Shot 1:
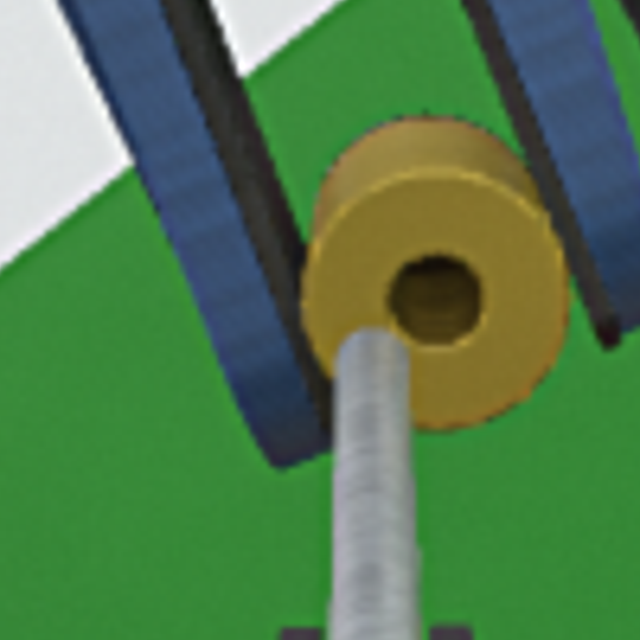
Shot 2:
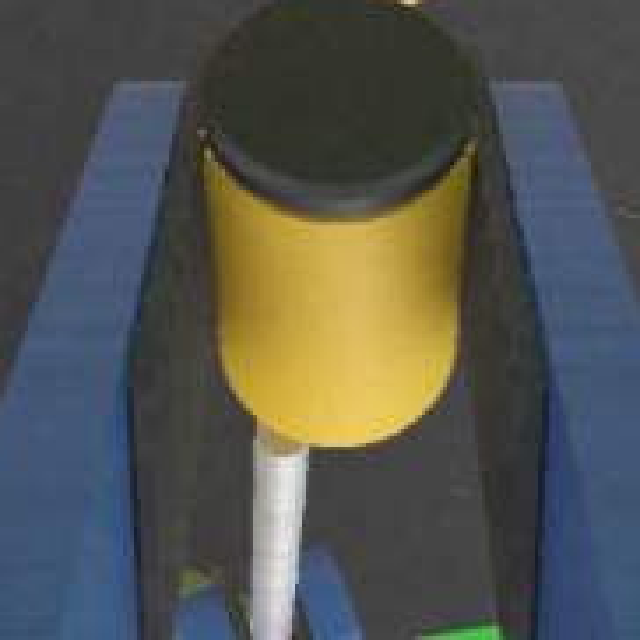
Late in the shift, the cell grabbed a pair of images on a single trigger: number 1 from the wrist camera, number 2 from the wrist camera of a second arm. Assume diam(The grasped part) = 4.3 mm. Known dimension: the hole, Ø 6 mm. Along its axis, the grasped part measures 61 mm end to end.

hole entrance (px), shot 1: [437, 302]
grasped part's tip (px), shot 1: [373, 361]
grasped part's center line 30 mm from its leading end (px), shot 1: [375, 587]
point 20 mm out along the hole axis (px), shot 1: [445, 374]
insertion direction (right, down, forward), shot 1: [-0.01, -0.16, 0.99]
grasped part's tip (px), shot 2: [283, 429]
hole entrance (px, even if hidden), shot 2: [337, 336]
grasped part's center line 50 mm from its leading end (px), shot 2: [271, 624]
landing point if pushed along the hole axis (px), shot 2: [279, 342]
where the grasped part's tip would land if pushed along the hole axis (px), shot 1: [373, 320]

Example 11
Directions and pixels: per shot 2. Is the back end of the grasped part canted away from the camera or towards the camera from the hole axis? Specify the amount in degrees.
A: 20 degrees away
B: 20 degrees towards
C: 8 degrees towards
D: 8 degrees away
D

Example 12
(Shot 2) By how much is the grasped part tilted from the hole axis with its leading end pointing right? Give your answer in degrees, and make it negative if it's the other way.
3

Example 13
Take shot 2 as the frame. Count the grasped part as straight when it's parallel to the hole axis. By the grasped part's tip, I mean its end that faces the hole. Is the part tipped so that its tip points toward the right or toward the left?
Its tip points toward the right.

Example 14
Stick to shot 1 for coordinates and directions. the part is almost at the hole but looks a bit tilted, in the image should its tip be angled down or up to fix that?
its tip should be angled down.
